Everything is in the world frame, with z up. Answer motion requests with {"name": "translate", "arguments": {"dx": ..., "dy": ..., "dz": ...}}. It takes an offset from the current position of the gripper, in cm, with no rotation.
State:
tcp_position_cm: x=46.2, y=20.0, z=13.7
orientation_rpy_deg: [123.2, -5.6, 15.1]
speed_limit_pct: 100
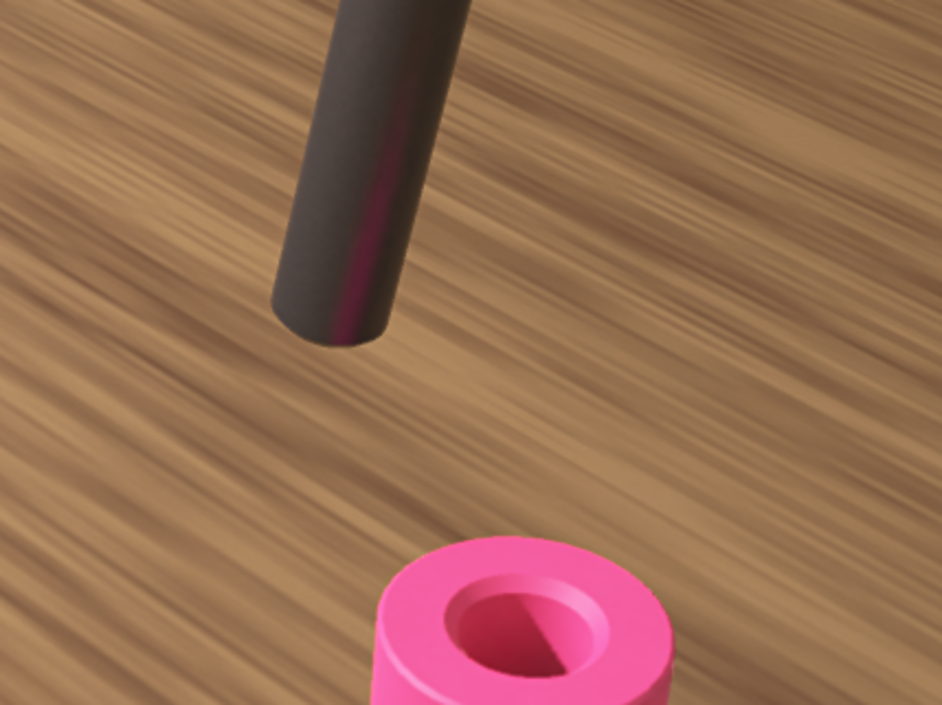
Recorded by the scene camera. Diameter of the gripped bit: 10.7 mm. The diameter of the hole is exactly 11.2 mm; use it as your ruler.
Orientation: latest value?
[123.2, -5.6, 15.1]
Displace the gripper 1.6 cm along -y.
{"name": "translate", "arguments": {"dx": 0.0, "dy": -1.6, "dz": 0.0}}
